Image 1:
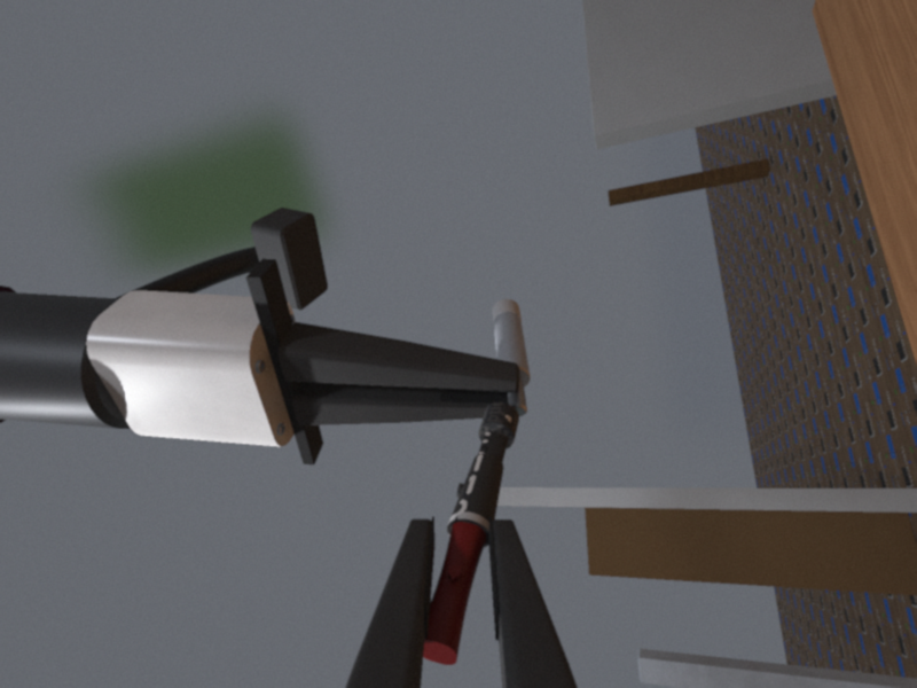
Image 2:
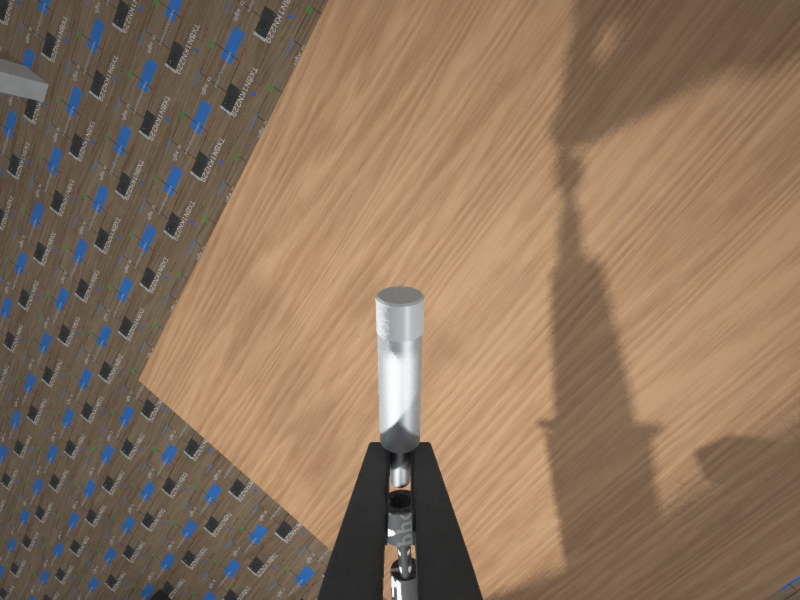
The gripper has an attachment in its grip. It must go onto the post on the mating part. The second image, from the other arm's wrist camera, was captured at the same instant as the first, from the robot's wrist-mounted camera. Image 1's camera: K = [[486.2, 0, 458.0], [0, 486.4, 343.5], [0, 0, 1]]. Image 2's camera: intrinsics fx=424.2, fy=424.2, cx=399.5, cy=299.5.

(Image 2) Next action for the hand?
Tilt the attachment's tail end 4° left and 14° away from the camera, pivoting on its leading end. Shift the attachment 0.6 cm away from the camera. Then push it straight on.
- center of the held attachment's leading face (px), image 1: (502, 415)
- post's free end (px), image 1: (518, 412)
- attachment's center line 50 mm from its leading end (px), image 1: (471, 525)
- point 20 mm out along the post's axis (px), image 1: (523, 453)
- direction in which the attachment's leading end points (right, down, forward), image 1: [0.26, -0.53, 0.81]
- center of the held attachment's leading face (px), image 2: (400, 501)
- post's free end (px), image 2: (400, 481)
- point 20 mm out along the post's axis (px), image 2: (400, 522)
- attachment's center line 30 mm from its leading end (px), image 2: (406, 579)
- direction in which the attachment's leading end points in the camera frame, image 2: [-0.07, -0.98, -0.17]
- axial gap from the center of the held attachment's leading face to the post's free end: 0.2 cm
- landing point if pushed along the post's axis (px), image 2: (400, 497)
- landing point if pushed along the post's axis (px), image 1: (502, 411)
